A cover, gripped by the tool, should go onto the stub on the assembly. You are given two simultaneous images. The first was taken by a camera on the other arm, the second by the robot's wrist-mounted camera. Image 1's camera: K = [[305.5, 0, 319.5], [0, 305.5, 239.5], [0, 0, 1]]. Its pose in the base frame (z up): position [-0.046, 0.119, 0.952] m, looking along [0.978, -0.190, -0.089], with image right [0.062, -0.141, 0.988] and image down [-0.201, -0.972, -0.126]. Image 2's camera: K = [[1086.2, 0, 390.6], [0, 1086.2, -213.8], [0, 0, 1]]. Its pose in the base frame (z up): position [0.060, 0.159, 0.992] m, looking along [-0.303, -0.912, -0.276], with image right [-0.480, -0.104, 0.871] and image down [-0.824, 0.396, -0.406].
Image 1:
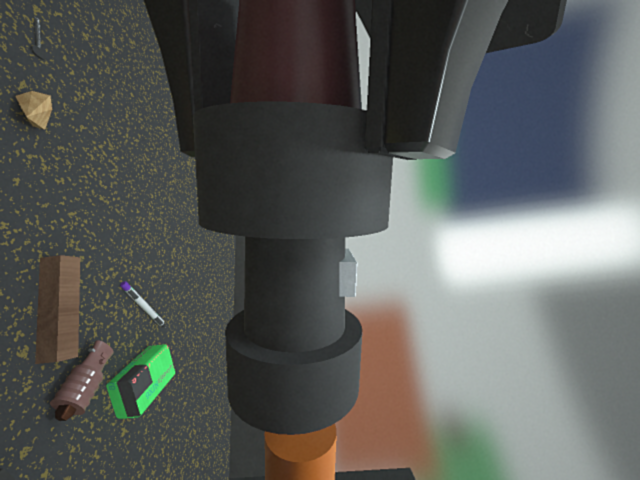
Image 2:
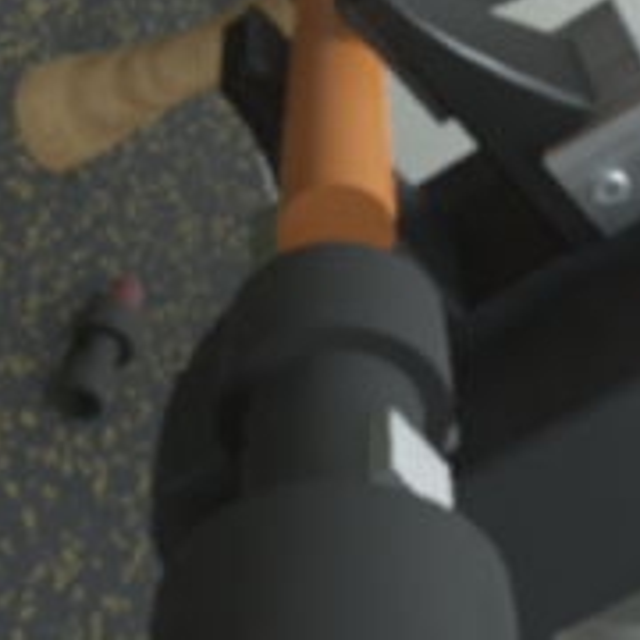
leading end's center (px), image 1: (294, 383)
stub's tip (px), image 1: (300, 429)
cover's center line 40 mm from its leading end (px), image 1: (297, 95)
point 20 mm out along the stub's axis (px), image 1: (303, 313)
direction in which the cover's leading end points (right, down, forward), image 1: [-0.03, 0.98, 0.20]
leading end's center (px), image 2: (335, 325)
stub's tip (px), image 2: (336, 233)
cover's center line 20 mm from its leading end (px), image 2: (333, 547)
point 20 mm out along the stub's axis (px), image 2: (335, 413)
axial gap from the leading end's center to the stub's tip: 9.4 mm
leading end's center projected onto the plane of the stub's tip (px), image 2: (336, 248)
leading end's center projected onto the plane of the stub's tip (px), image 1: (293, 437)
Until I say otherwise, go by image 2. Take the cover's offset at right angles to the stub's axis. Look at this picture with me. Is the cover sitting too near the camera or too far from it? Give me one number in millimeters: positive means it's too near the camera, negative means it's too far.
-1.8 mm
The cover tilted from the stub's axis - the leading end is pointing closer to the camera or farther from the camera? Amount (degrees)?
0.0°
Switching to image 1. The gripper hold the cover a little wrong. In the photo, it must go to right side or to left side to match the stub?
Right side
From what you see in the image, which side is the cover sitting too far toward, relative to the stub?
The left
